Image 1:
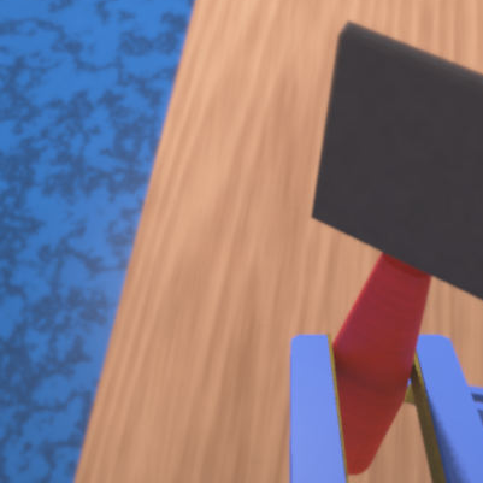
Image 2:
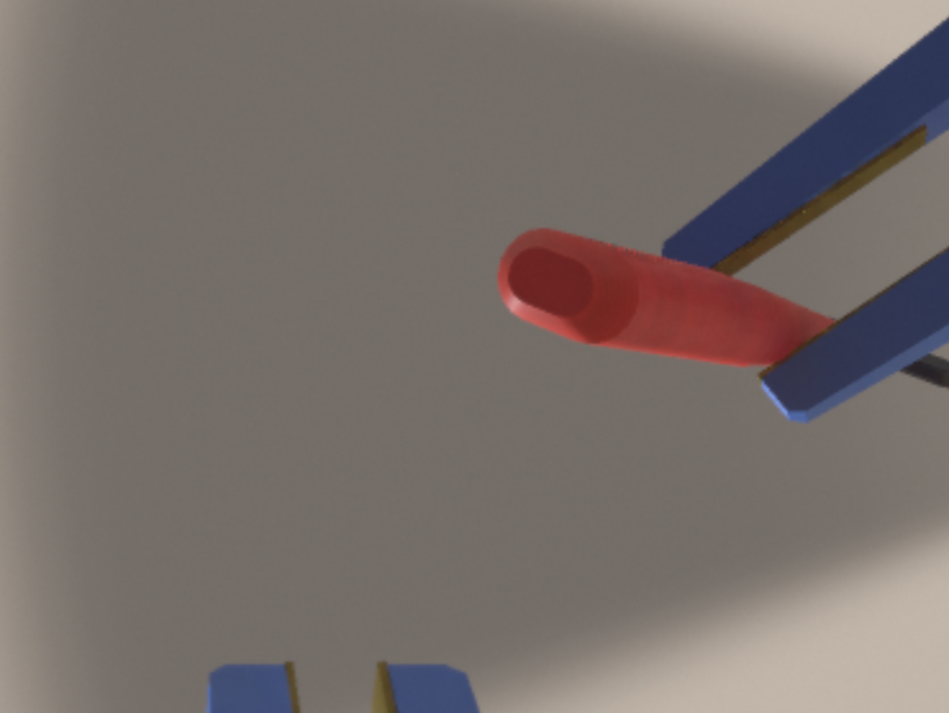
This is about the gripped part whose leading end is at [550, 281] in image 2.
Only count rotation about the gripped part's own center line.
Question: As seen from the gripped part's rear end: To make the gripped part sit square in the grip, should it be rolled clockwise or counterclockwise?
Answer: Counterclockwise
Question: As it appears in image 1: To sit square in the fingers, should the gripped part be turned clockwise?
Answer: No
